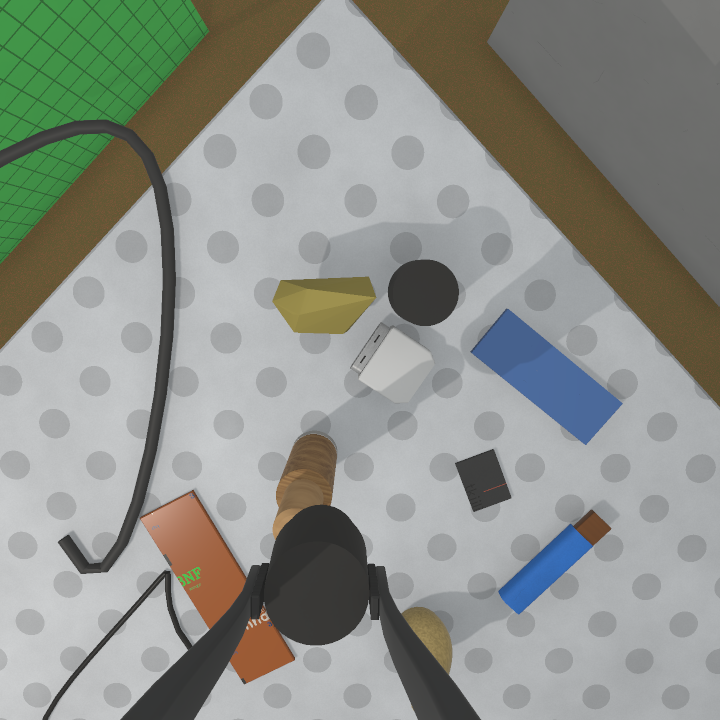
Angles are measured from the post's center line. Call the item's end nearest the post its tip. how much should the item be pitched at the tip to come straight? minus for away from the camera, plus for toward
+7.7°

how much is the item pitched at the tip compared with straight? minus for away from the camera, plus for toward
-7.7°

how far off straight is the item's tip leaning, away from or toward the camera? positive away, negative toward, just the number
+7.7°

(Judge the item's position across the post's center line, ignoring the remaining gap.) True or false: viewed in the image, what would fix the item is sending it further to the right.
False

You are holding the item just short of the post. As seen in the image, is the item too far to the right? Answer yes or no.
Yes

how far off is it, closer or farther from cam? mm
closer, 3.6 mm

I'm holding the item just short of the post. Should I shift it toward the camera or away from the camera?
I should shift it away from the camera.
